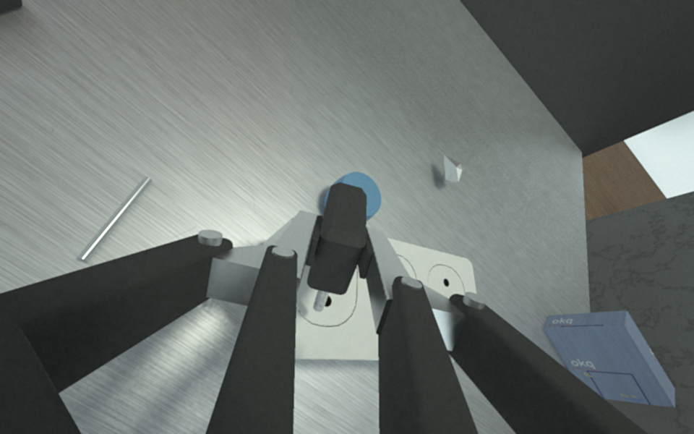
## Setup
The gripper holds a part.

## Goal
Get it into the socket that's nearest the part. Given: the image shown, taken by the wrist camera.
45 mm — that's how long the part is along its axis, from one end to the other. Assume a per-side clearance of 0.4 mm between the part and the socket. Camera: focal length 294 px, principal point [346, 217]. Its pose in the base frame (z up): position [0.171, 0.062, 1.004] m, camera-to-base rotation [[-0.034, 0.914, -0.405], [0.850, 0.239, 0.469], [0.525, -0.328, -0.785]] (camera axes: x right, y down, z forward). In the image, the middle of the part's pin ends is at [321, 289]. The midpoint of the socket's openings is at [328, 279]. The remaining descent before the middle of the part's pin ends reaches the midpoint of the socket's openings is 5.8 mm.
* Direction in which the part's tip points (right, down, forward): [-0.26, 0.78, 0.57]
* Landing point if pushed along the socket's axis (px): [315, 291]
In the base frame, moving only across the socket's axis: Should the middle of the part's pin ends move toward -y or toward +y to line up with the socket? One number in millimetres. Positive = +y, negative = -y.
6.0
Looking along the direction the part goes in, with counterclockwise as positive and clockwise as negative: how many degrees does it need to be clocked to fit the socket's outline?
14°
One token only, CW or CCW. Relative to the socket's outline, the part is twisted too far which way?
CW
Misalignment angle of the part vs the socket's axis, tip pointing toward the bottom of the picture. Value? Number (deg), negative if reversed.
33
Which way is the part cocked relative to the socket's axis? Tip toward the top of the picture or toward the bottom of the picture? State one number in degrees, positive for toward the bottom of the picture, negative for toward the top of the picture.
33
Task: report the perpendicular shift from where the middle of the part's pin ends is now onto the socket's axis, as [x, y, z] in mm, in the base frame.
[-6.0, 6.0, 0.0]
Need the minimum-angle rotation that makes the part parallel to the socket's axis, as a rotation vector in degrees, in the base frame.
[-14, 30, 0]
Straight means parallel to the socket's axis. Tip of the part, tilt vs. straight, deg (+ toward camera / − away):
-2°
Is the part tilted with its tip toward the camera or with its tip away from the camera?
It's tilted 2° with its tip away from the camera.
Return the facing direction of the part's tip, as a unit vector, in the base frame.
[0.50, 0.23, -0.84]
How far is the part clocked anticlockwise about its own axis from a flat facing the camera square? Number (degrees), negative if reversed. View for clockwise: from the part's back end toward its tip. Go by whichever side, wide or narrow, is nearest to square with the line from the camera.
6
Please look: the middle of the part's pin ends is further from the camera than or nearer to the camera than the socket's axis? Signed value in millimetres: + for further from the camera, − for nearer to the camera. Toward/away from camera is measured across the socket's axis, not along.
-7.9
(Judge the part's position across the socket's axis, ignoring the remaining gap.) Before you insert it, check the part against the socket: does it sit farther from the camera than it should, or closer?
Closer
